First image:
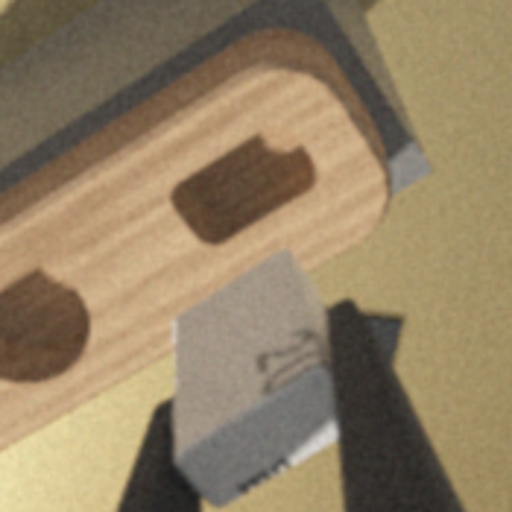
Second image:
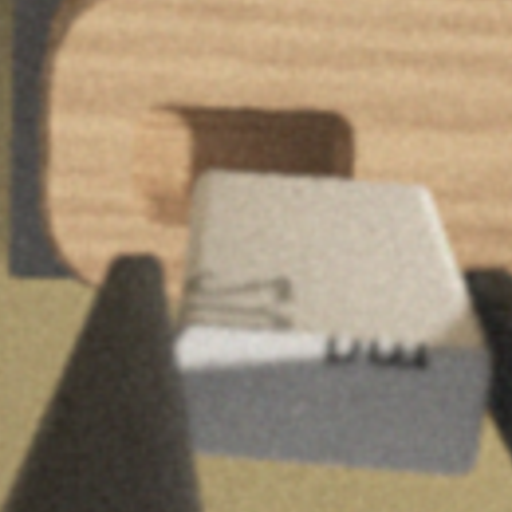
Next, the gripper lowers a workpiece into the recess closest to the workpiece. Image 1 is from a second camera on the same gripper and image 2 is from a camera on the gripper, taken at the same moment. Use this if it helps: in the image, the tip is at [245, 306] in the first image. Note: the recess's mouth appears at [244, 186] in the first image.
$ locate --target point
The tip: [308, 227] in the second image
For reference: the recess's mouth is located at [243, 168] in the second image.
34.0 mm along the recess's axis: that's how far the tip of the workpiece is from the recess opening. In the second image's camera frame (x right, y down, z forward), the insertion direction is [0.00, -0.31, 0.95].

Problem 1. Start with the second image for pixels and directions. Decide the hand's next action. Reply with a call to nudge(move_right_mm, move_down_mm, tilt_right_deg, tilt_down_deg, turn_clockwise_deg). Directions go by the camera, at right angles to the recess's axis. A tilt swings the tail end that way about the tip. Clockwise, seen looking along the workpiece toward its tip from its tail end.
nudge(-2.3, 3.2, 6, -2, 0)
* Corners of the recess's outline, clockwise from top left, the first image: [161, 192], [283, 116], [327, 180], [207, 252]
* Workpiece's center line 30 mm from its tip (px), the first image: [263, 413]
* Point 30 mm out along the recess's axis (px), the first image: [245, 268]
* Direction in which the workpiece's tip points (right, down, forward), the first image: [-0.08, -0.34, 0.94]
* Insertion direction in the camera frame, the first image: [-0.02, -0.42, 0.91]
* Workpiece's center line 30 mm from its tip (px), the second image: [322, 366]
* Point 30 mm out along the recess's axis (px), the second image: [274, 249]
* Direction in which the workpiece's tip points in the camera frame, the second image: [0.11, -0.34, 0.93]
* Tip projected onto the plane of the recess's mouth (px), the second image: [265, 139]
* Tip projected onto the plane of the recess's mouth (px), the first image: [244, 208]
